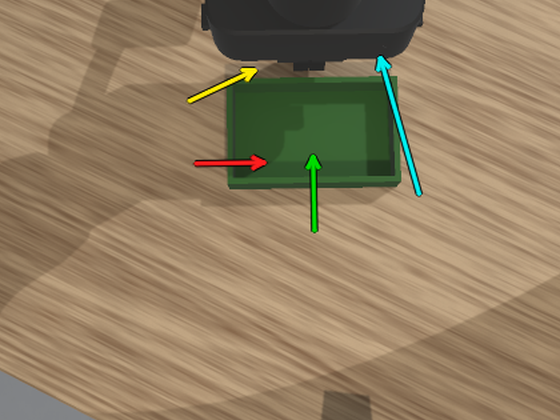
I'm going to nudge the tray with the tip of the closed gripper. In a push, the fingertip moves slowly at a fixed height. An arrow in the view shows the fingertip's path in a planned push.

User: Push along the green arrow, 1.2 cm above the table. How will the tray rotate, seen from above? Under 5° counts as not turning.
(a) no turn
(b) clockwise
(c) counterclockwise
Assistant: a
